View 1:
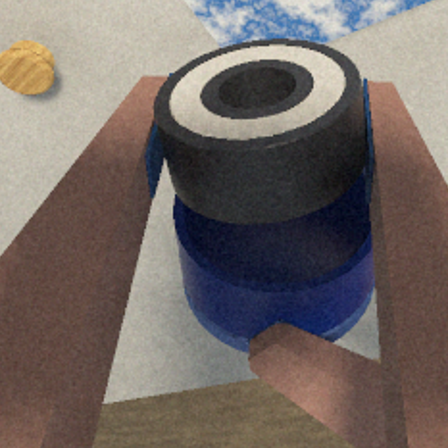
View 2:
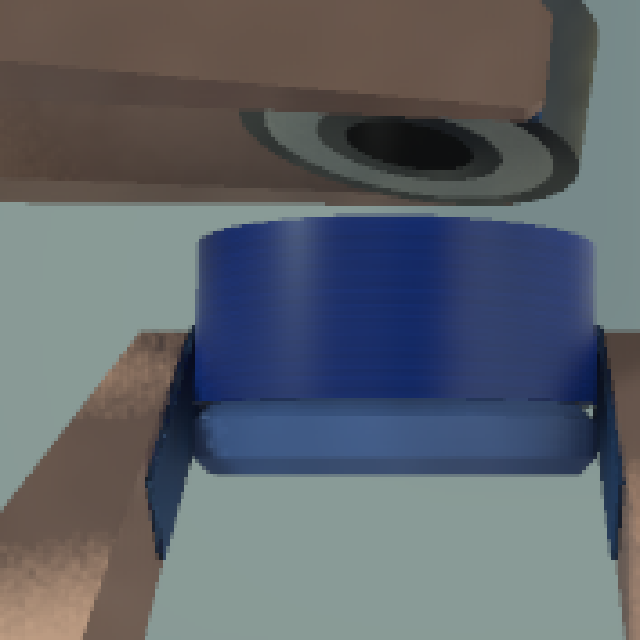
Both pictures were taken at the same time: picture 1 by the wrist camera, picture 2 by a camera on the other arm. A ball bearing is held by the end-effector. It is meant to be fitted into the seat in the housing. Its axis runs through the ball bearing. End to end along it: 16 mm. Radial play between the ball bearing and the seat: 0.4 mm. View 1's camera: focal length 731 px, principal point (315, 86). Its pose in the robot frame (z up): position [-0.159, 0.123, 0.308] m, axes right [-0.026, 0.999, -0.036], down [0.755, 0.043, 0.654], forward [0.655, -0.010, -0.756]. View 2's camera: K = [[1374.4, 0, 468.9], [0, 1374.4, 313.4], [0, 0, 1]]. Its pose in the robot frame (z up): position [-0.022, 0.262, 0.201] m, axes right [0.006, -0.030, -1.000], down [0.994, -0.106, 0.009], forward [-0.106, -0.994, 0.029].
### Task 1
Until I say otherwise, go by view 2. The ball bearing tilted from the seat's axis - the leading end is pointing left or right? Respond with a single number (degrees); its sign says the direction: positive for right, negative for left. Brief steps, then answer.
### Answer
Leading end at (409, 146)
10 mm back along its center line: (424, 63)
If it were straight, that would be at (409, 58)
The difference has a component of 14.7 px right
At about 8.98 px/mm, that's 14.7 / 8.98 = 1.6 mm
Its tail end leans asin(1.6 / 10) = 9° that way, so its leading end points left
Final answer: -9
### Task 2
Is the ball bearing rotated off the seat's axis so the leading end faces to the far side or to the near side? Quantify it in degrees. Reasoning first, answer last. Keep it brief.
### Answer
Leading end at (409, 146)
10 mm back along its center line: (424, 63)
If it were straight, that would be at (409, 58)
The difference has a component of 3.2 px to the far side
At about 2.59 px/mm, that's 3.2 / 2.59 = 1.2 mm
Its tail end leans asin(1.2 / 10) = 7° that way, so its leading end points to the near side
Final answer: Near side, 7 degrees
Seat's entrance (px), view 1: (279, 201)
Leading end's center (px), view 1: (268, 157)
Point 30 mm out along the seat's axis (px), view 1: (278, 89)
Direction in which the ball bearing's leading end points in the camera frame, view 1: [0.10, 0.85, 0.52]
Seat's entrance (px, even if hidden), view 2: (397, 249)
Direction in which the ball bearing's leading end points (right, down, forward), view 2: [-0.16, 0.96, -0.23]
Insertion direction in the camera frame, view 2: [0.00, 0.99, -0.11]
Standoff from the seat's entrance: 11.8 mm
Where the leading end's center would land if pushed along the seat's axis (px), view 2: (408, 252)
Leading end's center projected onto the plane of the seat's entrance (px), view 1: (269, 197)
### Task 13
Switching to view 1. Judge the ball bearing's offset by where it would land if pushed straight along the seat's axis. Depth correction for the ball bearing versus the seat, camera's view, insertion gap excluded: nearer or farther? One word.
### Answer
nearer
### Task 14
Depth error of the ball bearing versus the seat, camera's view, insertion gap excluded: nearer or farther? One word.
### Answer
farther
